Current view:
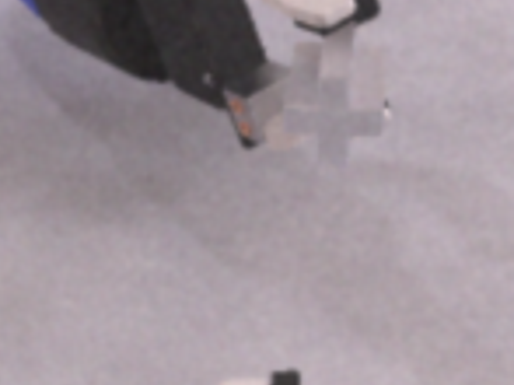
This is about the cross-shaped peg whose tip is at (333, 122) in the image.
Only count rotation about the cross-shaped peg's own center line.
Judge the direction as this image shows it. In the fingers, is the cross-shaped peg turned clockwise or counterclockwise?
clockwise
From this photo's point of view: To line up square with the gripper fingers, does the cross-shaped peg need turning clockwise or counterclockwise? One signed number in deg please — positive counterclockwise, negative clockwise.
+17.9
